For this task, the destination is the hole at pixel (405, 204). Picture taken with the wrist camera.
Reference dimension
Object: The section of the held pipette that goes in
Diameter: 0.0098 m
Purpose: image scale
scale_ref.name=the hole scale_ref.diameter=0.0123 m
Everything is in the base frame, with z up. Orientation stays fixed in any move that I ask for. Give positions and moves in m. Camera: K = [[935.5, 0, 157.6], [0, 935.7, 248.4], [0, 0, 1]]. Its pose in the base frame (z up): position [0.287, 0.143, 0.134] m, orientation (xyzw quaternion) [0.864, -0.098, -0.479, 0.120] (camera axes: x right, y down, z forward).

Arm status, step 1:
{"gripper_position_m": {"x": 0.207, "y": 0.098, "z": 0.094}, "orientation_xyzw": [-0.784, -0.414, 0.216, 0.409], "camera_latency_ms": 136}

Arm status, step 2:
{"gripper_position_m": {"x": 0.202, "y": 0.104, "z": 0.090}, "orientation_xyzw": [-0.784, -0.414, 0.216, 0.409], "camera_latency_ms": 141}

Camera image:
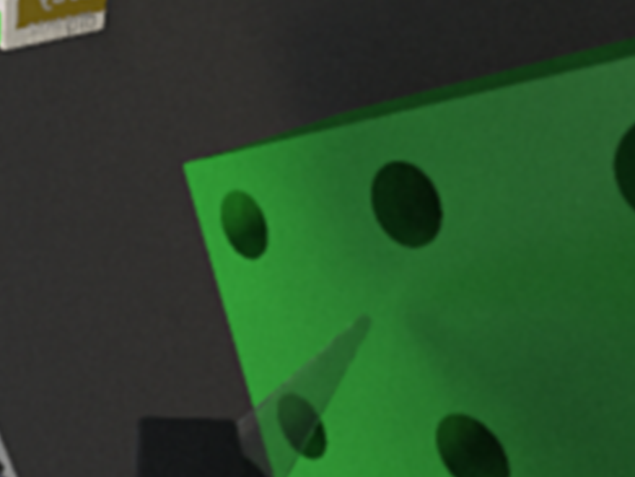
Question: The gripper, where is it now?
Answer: {"x": 0.202, "y": 0.104, "z": 0.090}
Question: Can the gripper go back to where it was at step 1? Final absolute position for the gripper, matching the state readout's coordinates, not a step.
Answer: {"x": 0.207, "y": 0.098, "z": 0.094}
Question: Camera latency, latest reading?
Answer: 141 ms
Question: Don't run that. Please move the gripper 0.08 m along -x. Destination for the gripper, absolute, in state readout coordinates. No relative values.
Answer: {"x": 0.122, "y": 0.104, "z": 0.090}
